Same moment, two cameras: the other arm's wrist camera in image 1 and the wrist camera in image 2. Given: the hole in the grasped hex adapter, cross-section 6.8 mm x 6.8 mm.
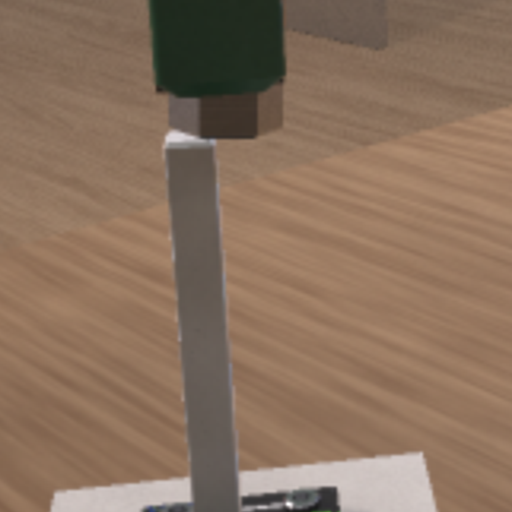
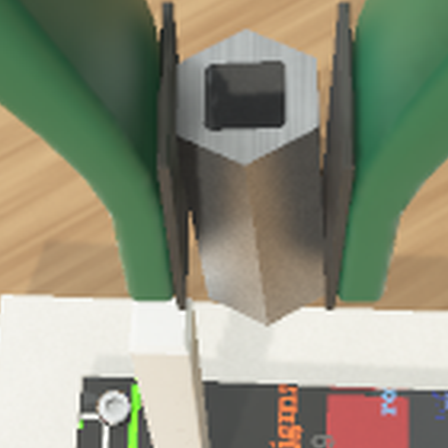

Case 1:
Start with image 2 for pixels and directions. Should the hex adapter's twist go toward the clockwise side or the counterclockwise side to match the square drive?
clockwise

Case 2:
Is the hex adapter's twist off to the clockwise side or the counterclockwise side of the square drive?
counterclockwise

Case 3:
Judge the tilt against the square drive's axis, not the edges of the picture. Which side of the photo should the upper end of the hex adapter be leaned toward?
The right.

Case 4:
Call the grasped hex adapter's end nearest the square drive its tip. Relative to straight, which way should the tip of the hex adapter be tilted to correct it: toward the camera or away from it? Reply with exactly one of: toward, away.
away

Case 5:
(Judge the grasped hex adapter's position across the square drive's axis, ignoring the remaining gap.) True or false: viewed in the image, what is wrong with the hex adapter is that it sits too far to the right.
True

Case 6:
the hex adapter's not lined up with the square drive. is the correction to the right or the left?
to the left

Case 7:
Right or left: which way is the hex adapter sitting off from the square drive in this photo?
right

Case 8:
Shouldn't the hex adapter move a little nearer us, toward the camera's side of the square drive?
Yes
